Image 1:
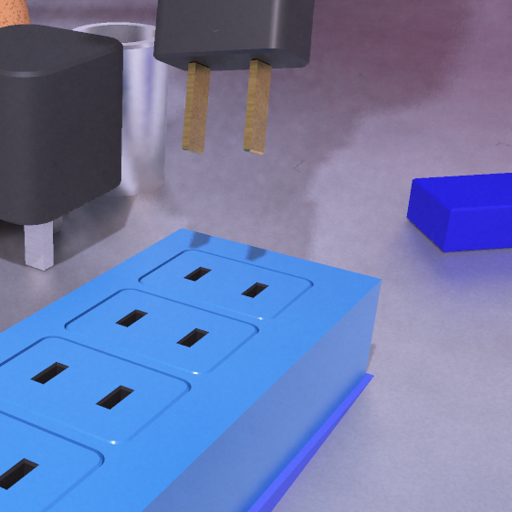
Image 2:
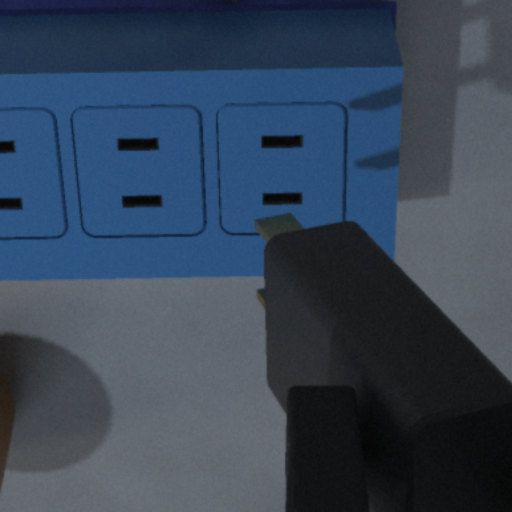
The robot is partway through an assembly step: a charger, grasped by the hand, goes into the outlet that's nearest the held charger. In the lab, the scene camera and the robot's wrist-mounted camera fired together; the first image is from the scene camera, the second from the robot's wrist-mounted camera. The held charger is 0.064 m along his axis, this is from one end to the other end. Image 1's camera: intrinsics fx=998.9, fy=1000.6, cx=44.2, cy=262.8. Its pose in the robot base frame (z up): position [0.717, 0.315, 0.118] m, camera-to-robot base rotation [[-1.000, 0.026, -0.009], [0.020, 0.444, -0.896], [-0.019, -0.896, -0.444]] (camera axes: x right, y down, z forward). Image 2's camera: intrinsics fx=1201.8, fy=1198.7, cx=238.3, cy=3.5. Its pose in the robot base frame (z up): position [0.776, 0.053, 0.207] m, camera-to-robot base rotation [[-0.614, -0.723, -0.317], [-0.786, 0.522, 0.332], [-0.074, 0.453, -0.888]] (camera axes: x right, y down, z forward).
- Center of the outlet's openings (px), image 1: (225, 281)
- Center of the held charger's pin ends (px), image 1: (222, 152)
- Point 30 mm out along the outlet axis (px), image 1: (240, 137)
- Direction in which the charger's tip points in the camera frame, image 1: [-0.08, 1.00, 0.02]
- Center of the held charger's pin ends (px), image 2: (272, 254)
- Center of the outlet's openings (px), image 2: (282, 170)
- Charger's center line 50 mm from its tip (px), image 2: (413, 435)
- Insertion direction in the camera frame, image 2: [0.00, -0.45, 0.89]
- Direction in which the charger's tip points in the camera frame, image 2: [-0.33, -0.27, 0.91]
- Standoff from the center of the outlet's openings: 27.0 mm
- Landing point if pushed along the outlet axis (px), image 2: (269, 160)
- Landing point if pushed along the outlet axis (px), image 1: (209, 282)

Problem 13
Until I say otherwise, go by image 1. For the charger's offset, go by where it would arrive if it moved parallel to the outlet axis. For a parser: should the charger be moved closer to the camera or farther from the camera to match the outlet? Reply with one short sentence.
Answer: It should be moved farther from the camera.

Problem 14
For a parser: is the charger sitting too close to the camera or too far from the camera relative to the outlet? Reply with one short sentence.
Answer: It is too close to the camera.

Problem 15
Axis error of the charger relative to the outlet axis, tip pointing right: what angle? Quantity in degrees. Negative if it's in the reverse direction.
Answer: 1

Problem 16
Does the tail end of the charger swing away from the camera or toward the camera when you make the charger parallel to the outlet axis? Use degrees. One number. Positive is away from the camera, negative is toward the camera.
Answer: -22

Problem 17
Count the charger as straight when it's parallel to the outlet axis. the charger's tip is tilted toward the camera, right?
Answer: yes

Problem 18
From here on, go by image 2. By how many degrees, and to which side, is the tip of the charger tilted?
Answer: 20° to the left

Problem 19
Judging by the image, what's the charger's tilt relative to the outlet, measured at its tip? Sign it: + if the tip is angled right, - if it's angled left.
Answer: -20°

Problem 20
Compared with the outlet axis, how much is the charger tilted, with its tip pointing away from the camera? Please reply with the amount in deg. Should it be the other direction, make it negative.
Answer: 10

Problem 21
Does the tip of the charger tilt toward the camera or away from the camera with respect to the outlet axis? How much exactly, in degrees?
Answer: Away, 10 degrees
